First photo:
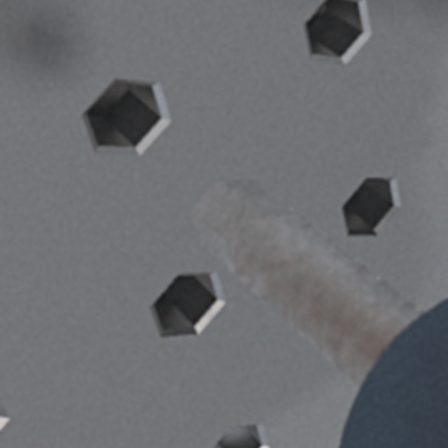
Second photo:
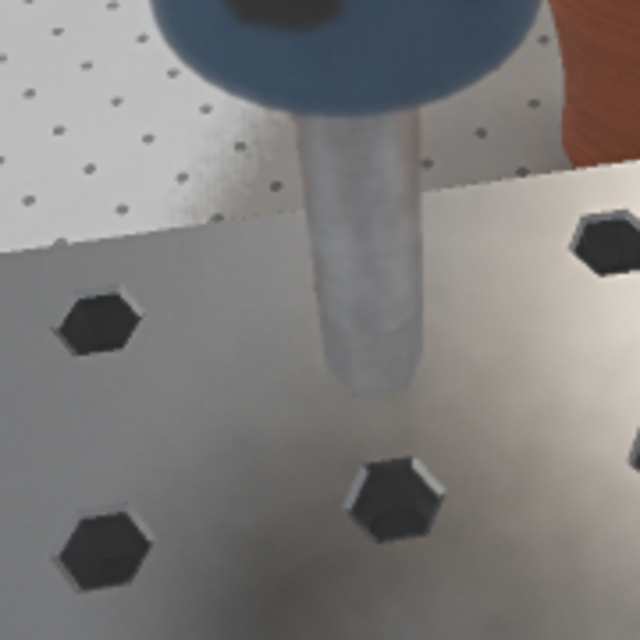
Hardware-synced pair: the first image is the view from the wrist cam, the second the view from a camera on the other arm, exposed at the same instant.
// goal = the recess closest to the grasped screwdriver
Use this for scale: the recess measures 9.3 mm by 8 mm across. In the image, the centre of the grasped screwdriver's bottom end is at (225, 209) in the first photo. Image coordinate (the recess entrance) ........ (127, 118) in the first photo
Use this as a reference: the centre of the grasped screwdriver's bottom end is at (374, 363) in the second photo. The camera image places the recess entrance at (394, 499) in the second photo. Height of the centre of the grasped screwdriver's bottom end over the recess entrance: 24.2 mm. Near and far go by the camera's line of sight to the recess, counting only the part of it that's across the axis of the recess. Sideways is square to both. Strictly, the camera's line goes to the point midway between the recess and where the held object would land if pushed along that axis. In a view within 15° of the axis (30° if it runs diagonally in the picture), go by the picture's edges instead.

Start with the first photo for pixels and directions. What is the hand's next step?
It's lined up and straight, so guide it straight in.
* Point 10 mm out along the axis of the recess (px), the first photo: (166, 152)
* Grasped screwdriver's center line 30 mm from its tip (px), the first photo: (387, 345)
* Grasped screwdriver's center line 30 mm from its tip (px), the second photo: (356, 109)
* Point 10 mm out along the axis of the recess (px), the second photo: (387, 449)
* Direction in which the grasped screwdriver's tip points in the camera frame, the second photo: [-0.01, 0.55, 0.84]
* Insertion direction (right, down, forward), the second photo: [0.03, 0.54, 0.84]
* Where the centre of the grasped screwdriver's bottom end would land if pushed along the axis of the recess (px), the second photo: (393, 497)
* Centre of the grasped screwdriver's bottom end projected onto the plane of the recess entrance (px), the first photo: (125, 119)
